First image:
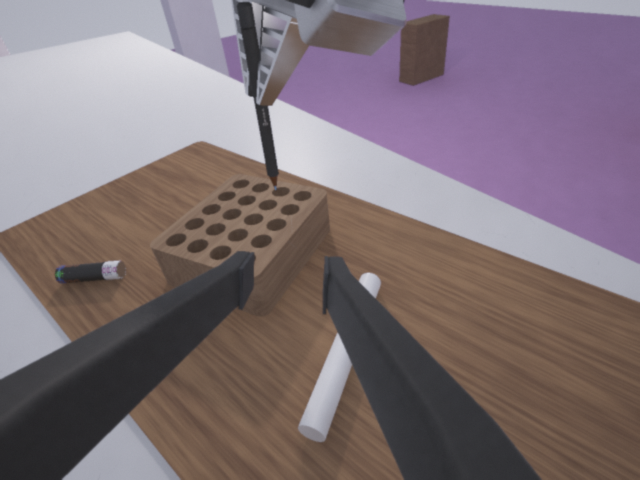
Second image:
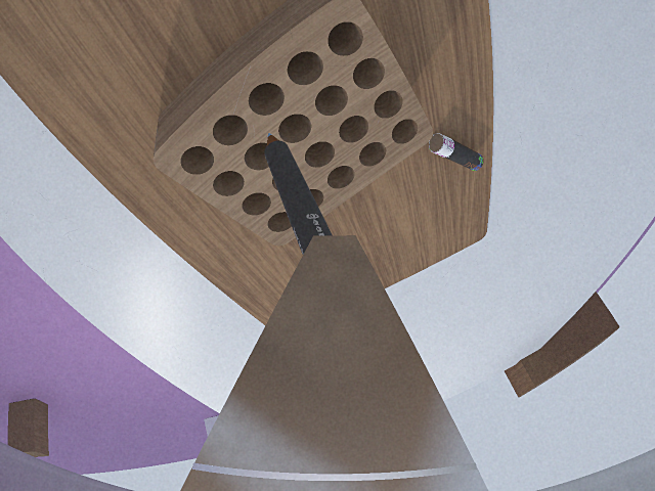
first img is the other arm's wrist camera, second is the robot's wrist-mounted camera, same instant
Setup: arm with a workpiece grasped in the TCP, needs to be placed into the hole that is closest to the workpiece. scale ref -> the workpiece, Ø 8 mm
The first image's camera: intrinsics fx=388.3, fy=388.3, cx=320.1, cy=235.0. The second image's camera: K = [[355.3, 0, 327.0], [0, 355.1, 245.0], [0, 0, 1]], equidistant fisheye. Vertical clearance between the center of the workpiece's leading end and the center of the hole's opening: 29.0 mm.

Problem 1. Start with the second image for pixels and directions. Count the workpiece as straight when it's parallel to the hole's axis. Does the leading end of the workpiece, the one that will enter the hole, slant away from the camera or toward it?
away

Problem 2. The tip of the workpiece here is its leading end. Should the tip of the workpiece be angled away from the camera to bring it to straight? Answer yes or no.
no

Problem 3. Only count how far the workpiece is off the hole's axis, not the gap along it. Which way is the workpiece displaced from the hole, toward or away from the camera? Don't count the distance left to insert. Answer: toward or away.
toward

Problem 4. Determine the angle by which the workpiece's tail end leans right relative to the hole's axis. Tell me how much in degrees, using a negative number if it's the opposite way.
1
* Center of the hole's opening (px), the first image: (276, 224)
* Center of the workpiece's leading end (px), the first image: (275, 189)
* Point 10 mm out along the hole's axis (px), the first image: (274, 213)
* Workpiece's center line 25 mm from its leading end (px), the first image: (270, 158)
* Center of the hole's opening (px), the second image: (266, 99)
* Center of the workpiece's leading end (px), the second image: (269, 134)
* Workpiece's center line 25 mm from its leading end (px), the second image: (285, 171)
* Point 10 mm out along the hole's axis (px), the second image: (271, 109)
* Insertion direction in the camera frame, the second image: [-0.31, -0.73, 0.61]
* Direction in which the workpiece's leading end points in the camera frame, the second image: [-0.32, -0.68, 0.66]
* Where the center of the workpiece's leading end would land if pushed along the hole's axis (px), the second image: (256, 99)
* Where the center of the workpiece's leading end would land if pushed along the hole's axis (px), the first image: (282, 222)

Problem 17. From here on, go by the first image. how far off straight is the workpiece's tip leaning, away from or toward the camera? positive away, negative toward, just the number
+4°

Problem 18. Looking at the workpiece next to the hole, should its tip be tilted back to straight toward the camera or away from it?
Its tip should be tilted back toward the camera.

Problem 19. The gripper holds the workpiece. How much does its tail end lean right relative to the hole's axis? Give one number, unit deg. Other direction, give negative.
1
